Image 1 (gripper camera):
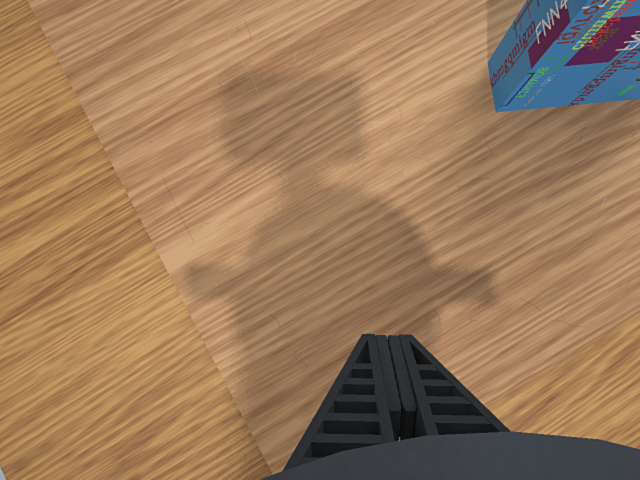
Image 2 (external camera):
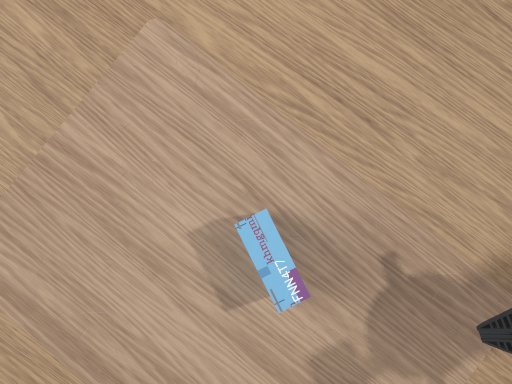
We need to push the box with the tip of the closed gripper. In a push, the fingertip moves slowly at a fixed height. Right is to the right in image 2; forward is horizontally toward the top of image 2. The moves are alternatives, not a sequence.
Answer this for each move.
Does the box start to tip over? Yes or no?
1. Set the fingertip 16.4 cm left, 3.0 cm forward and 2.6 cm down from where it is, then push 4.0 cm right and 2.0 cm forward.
Yes
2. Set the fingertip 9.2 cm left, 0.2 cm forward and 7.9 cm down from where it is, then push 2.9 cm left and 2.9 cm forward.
No
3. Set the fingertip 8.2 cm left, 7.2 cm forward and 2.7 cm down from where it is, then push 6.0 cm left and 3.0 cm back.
Yes
